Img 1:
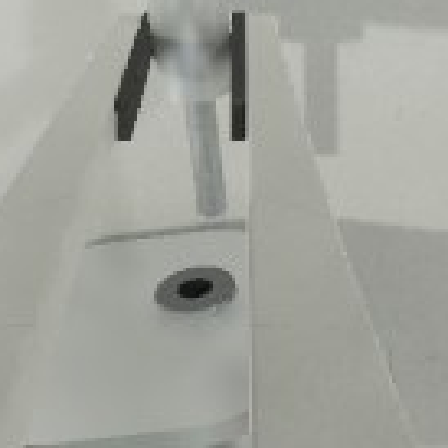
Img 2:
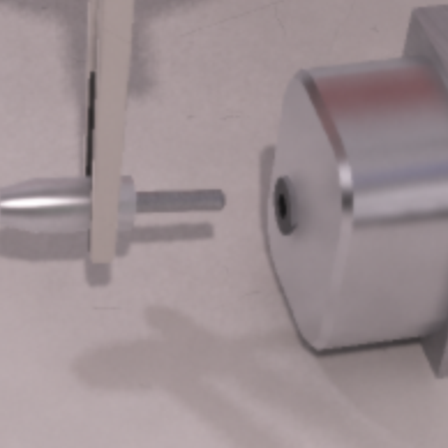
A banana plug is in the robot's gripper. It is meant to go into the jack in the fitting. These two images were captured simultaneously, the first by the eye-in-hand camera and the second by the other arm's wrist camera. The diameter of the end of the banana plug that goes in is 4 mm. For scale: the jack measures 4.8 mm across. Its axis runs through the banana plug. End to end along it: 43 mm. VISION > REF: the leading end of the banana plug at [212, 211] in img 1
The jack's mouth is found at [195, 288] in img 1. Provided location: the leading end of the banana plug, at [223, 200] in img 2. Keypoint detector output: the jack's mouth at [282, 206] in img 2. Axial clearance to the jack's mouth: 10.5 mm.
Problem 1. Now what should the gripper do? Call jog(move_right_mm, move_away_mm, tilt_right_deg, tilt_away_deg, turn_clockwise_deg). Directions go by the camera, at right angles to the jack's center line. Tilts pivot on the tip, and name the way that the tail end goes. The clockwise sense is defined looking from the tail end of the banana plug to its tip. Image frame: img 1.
jog(-3.8, 0.4, -1, 6, 0)
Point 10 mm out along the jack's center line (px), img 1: [184, 218]
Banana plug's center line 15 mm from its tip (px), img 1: [200, 106]
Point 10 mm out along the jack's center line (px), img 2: [230, 212]
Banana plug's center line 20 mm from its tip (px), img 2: [119, 202]
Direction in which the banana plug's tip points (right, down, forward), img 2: [0.99, -0.06, 0.15]
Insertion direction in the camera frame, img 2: [0.99, -0.14, 0.09]
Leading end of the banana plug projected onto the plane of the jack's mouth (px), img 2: [277, 193]
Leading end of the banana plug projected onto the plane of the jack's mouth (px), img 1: [223, 285]
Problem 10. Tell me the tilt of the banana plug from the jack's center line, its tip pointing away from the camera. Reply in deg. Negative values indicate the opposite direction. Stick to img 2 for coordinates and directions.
2
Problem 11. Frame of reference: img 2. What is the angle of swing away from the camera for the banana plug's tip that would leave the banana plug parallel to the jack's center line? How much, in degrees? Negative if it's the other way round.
-2
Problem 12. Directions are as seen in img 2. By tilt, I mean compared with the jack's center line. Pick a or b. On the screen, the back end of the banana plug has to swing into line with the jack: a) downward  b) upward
a
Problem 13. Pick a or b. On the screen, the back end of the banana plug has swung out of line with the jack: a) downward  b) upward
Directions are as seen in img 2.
b
